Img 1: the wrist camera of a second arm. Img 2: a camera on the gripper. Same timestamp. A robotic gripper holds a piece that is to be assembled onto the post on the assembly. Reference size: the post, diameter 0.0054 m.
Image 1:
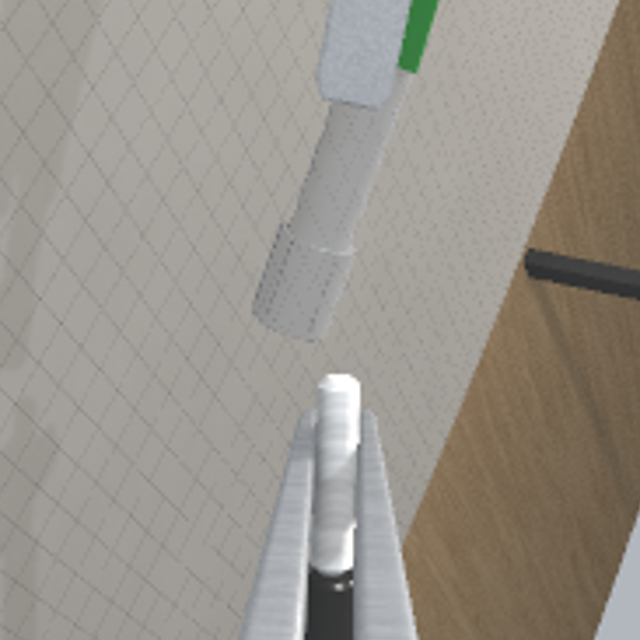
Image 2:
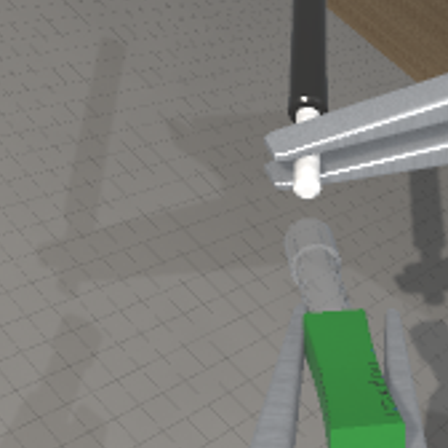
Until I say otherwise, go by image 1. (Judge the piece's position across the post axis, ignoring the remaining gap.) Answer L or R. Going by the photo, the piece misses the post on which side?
L
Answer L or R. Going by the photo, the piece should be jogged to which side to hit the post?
R
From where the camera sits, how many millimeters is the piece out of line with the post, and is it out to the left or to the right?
6.5 mm, to the left
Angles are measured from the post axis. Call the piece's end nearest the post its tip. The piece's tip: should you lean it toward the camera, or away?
toward
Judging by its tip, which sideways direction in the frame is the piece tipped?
Left
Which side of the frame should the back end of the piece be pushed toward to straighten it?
Left
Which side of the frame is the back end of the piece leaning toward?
Right
